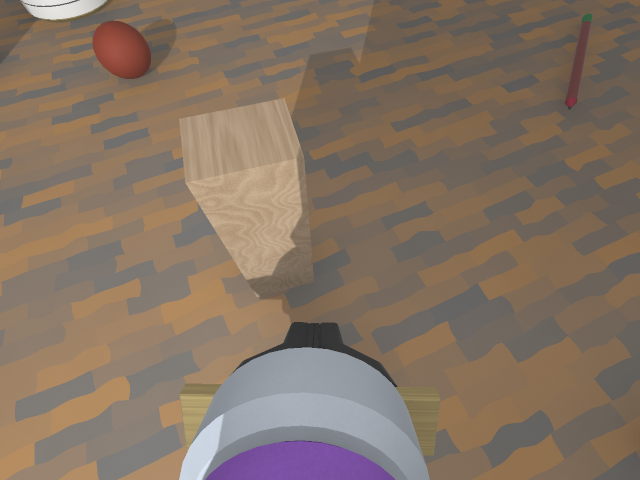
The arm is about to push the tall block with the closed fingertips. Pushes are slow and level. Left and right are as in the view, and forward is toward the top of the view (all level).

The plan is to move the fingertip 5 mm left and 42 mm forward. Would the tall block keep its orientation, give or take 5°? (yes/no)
no

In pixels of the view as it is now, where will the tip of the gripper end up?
(306, 264)

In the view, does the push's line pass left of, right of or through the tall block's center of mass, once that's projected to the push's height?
Right of it

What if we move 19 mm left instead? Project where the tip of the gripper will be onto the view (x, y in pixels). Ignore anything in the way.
(277, 340)

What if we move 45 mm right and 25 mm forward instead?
(398, 293)

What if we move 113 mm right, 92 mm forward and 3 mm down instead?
(490, 194)
